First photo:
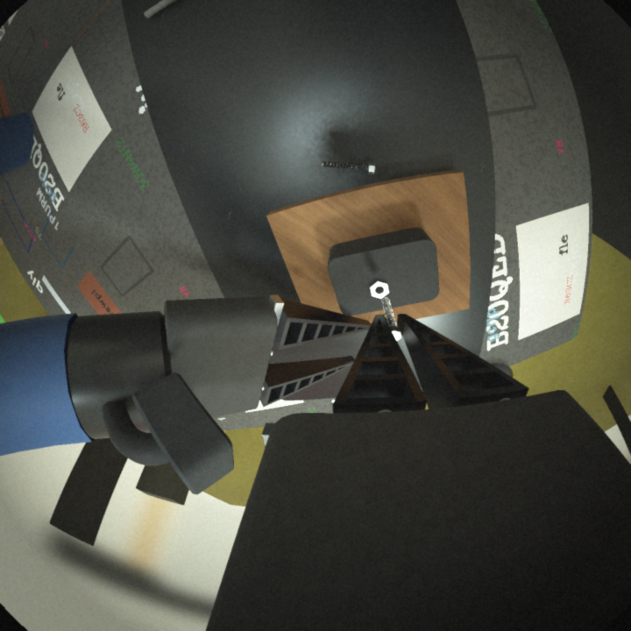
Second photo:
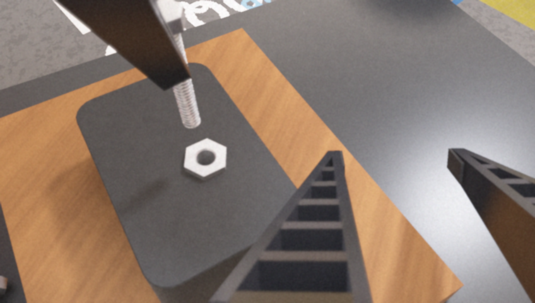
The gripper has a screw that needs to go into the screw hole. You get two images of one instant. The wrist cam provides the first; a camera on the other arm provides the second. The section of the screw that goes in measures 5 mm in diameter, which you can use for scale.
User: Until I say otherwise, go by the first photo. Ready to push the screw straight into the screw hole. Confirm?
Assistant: No. Shift the screw 2.4 mm left and 1.2 mm away from the camera. Then push it straight in.
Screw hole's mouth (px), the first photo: (379, 290)
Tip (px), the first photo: (385, 299)
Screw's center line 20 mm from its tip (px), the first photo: (389, 317)
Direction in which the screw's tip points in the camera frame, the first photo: [0.08, -0.58, 0.81]
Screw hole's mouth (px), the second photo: (205, 156)
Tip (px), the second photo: (191, 122)
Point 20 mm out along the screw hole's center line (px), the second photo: (197, 114)
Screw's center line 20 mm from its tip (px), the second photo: (178, 69)
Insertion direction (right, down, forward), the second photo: [0.00, 0.59, 0.81]
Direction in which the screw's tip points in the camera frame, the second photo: [0.02, 0.59, 0.80]
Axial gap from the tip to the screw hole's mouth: 14.9 mm
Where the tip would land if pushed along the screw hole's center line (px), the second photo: (198, 153)
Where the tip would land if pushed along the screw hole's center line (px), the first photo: (382, 288)
